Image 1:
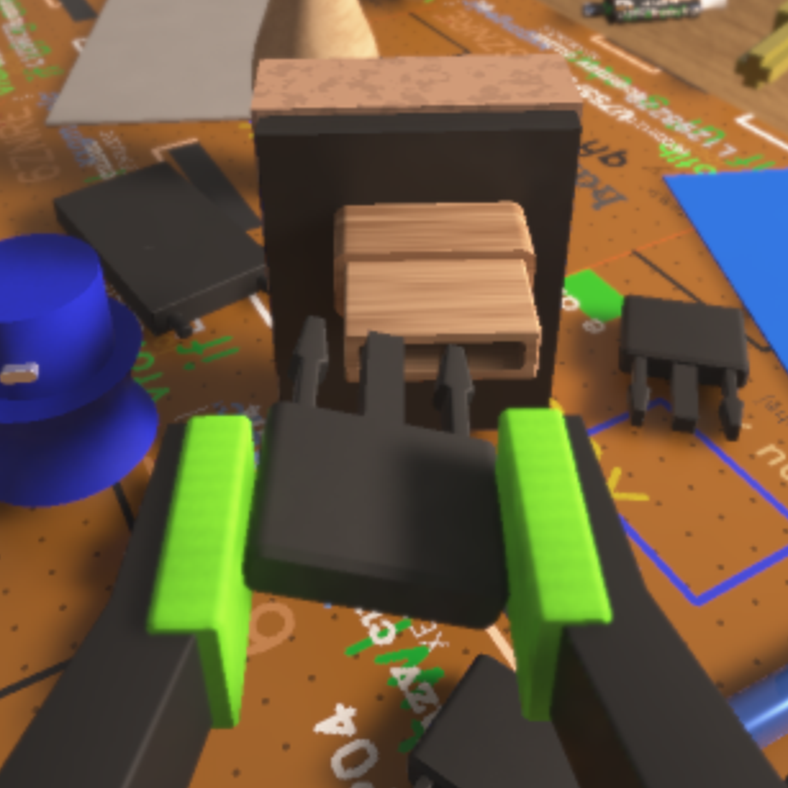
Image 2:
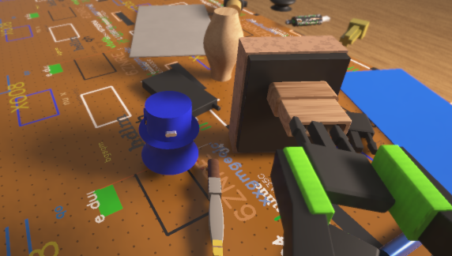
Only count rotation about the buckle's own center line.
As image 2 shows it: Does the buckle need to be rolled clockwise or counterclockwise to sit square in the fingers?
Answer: counterclockwise
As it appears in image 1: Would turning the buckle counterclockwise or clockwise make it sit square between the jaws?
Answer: counterclockwise
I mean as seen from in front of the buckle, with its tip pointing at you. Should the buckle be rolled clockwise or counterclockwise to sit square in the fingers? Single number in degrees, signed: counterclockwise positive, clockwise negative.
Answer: -14.6
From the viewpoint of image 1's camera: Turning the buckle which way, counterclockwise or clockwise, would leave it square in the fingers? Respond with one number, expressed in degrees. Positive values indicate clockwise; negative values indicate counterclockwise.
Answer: -14.6
